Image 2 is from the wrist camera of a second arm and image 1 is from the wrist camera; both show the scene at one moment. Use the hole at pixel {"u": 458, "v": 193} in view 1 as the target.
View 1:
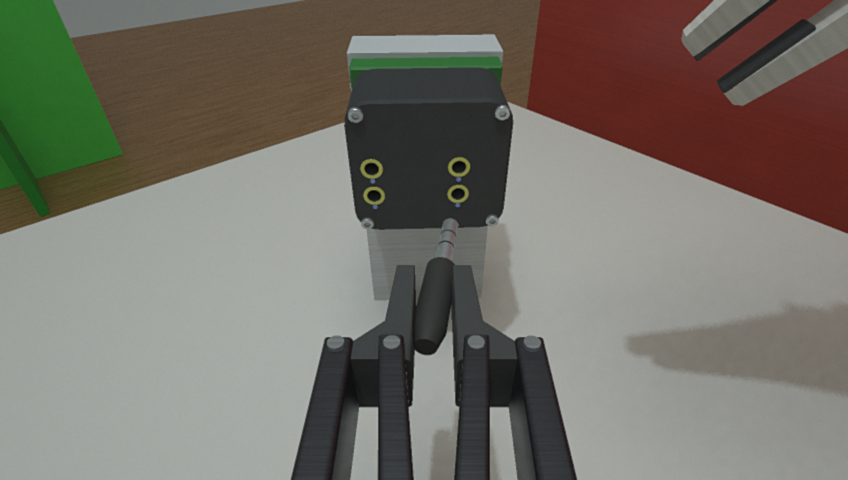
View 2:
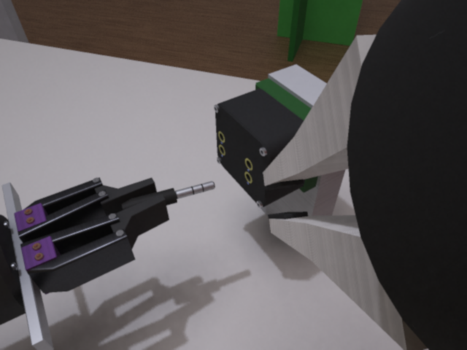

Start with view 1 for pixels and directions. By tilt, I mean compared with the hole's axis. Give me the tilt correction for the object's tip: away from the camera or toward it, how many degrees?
Toward the camera, 4°
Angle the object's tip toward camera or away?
toward
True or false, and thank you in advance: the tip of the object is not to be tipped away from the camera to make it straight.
True
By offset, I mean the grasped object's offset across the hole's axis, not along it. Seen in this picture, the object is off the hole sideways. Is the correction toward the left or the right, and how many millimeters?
Toward the right, 5 mm
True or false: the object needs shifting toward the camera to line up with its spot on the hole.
False
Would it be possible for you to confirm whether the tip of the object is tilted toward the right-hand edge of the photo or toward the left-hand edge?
It is tilted toward the right-hand edge.
